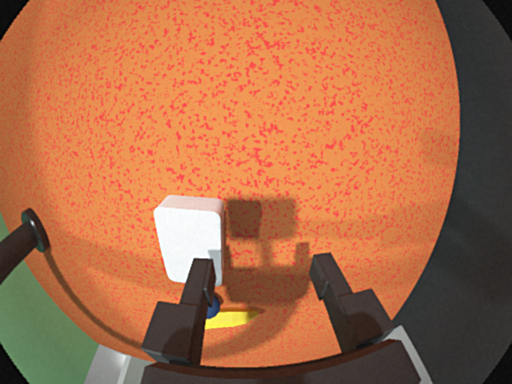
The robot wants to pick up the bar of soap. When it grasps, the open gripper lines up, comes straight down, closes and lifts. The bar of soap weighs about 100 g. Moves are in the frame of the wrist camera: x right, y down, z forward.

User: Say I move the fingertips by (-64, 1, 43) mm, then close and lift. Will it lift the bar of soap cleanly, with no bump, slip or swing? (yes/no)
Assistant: yes

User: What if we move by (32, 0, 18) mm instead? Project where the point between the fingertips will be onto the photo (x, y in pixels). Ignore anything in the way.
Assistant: (303, 257)

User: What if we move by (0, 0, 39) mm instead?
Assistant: (261, 250)

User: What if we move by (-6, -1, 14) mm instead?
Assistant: (254, 259)

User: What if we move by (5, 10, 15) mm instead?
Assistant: (269, 271)

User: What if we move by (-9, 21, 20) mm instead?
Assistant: (251, 281)

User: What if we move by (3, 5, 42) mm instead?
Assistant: (265, 254)

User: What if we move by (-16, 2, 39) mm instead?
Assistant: (243, 251)

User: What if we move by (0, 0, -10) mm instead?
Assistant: (264, 274)
